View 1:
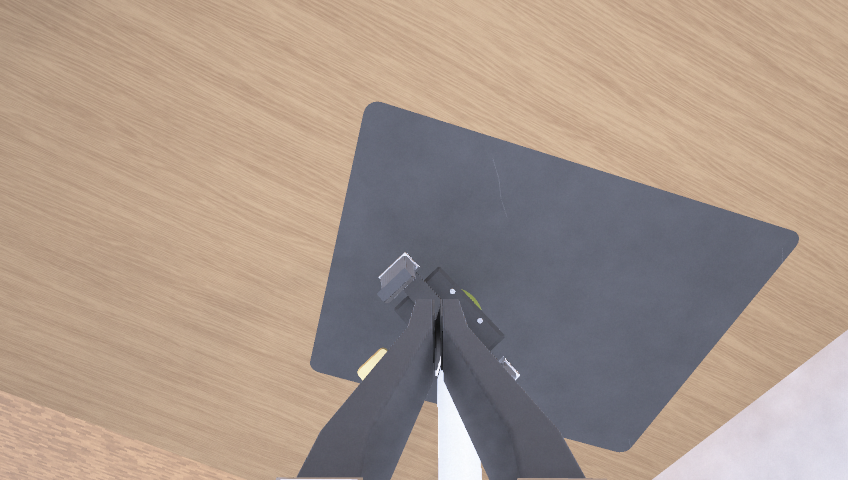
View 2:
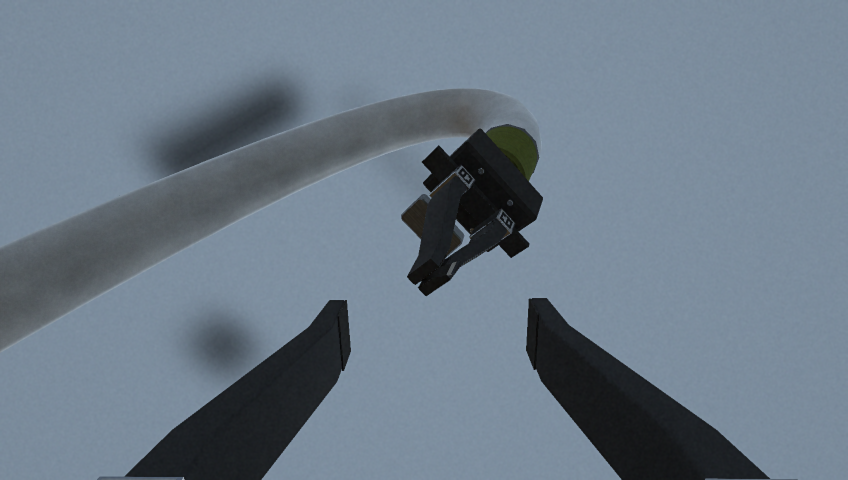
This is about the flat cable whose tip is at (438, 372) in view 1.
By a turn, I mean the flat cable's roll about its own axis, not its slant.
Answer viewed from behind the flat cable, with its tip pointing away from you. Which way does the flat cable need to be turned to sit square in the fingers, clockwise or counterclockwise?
Counterclockwise

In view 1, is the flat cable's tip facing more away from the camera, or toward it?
Away

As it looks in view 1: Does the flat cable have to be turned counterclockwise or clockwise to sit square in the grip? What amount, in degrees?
Counterclockwise, 15 degrees

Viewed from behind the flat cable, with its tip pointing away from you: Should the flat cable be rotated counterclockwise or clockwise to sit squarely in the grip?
Counterclockwise

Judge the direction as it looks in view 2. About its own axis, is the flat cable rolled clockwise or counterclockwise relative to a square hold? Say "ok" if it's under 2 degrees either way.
Counterclockwise
